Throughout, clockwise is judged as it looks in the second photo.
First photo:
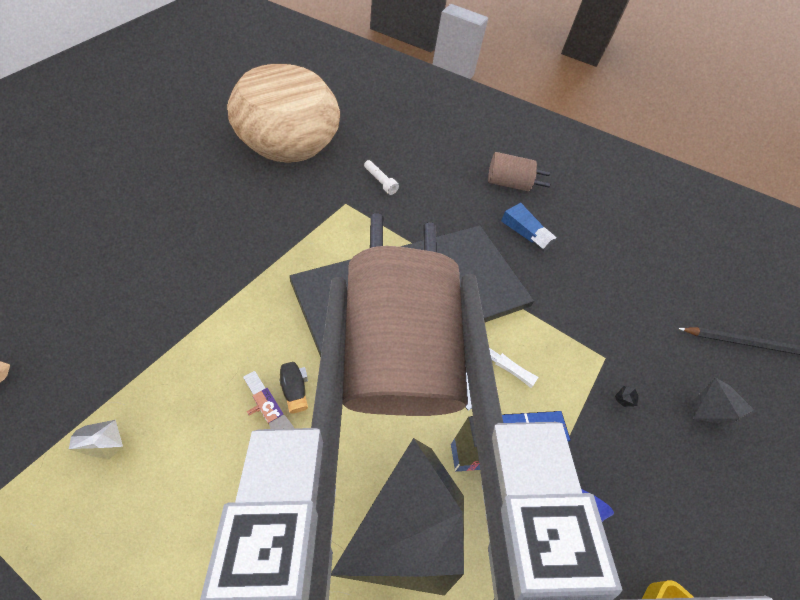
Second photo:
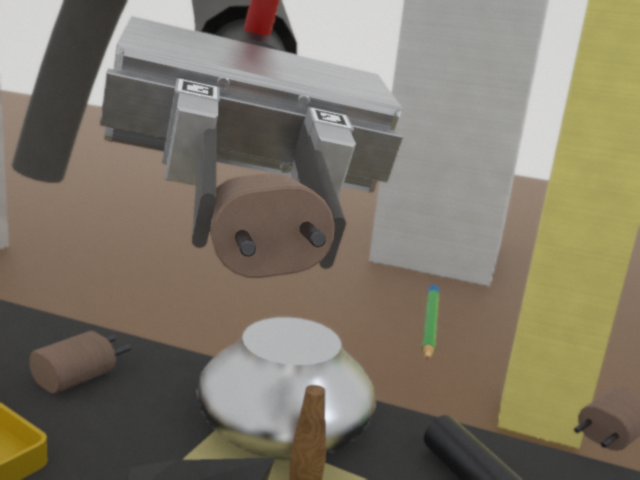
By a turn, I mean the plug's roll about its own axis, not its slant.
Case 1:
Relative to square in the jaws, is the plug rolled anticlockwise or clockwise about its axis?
anticlockwise
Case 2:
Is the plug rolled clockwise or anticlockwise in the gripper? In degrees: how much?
17° anticlockwise
